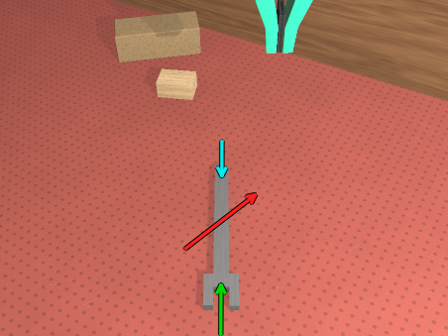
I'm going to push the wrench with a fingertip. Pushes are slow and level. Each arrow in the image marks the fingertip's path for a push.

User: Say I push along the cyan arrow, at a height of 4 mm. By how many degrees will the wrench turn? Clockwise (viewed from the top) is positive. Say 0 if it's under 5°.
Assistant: 0
